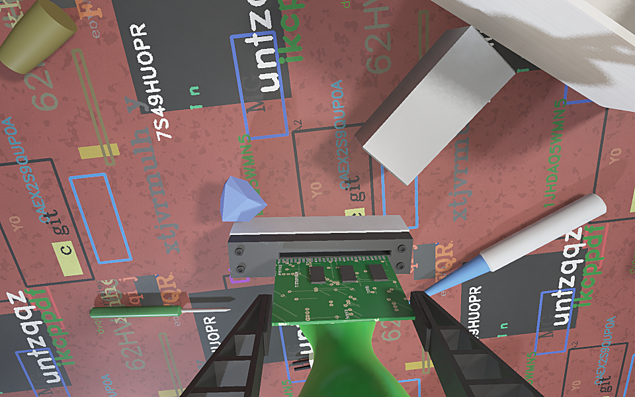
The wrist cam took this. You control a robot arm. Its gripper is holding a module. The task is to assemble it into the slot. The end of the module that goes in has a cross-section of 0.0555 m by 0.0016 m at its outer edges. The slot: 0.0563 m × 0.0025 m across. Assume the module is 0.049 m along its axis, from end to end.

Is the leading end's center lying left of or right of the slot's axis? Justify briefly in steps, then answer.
Leading end at (331, 258), slot at (335, 254)
Gap along the axis ≈ 2.7 mm
Pushed straight in, it lands at (331, 256)
Its miss has a component of 4.0 px left
Scale that way ≈ 1.97 px/mm
Offset = 4.0 / 1.97 = 2.0 mm
So: left
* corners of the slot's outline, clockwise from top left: (279, 253), (390, 251), (390, 255), (279, 257)
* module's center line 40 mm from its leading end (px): (341, 307)
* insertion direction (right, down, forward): [-0.04, -0.34, 0.94]
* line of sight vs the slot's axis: 29°
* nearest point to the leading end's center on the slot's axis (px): (335, 256)
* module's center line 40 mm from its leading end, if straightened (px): (339, 307)
